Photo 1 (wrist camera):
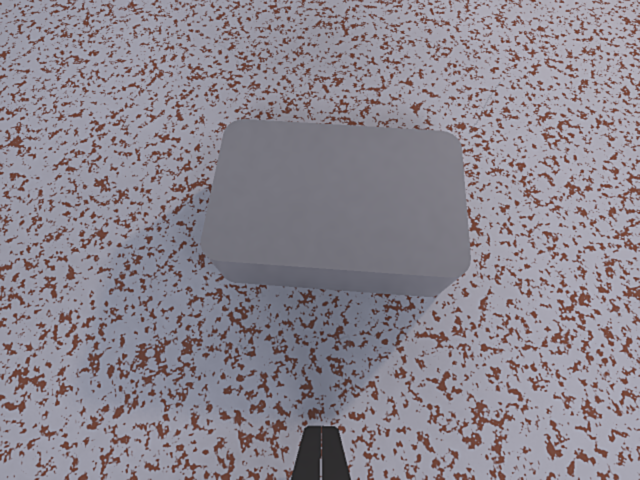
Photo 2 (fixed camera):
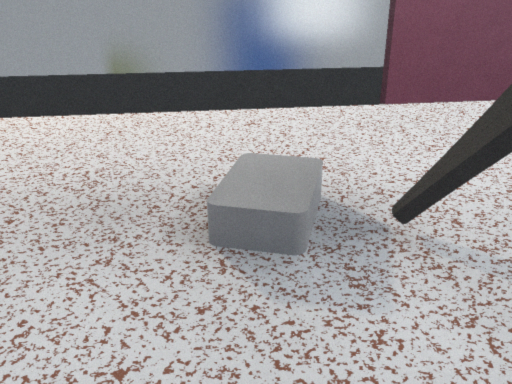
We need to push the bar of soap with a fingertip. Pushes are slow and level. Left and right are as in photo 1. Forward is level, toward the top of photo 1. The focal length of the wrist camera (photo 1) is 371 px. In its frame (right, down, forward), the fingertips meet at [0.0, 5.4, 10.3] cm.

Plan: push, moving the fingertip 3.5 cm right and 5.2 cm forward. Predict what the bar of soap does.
It slides, and turns counterclockwise by about 15° (seen from above).

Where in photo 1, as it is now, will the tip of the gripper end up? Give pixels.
[426, 258]

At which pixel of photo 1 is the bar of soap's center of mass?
[336, 208]
